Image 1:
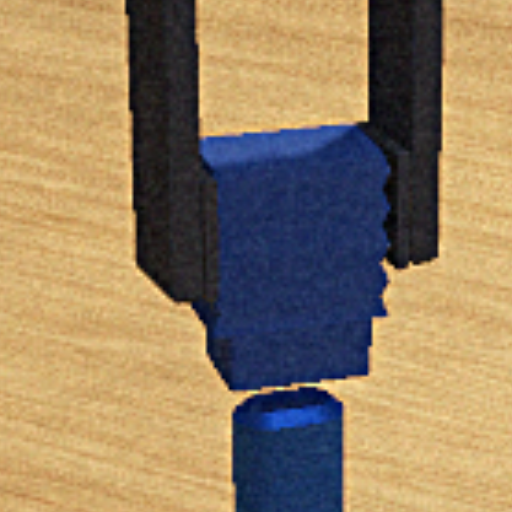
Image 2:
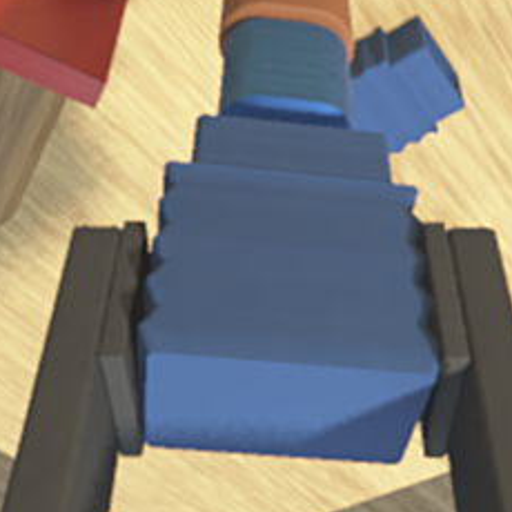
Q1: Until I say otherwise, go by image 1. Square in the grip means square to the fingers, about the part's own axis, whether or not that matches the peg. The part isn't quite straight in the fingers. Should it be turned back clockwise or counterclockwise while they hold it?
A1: It should be turned back counterclockwise, 7 degrees.
